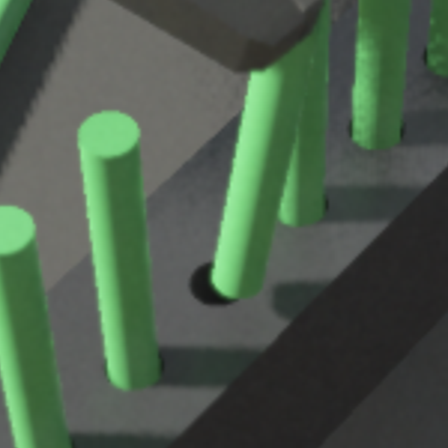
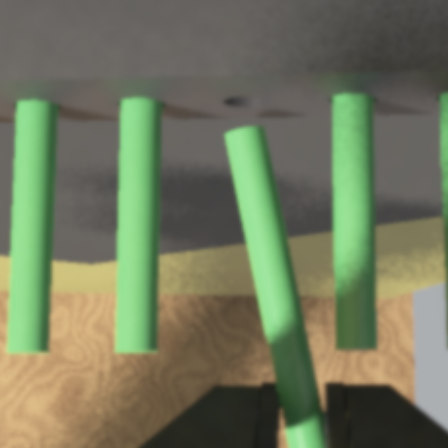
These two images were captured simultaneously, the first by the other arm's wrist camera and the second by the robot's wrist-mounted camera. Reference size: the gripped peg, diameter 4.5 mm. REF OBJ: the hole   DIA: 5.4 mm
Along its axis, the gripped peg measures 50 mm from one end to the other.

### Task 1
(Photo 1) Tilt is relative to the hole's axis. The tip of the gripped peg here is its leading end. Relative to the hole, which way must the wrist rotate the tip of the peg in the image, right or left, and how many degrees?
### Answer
Right, 10 degrees
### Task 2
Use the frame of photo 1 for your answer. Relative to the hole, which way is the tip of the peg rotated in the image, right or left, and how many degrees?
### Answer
Left, 10 degrees
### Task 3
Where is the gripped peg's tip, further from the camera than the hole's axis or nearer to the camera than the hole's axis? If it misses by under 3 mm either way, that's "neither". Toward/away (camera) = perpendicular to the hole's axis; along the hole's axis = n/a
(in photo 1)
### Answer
neither
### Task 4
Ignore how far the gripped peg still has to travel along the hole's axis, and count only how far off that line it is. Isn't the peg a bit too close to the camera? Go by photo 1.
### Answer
Yes
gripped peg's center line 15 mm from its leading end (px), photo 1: [266, 142]
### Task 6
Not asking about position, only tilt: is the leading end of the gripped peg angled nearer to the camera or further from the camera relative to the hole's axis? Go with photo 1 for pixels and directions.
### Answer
nearer
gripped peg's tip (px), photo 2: [244, 131]
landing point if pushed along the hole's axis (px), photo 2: [245, 107]
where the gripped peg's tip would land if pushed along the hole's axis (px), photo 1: [238, 301]
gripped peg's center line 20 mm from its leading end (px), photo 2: [280, 305]
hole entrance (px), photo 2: [246, 102]
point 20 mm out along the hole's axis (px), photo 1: [211, 115]
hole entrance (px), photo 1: [218, 283]
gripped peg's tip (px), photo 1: [238, 280]
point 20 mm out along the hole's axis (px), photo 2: [246, 281]
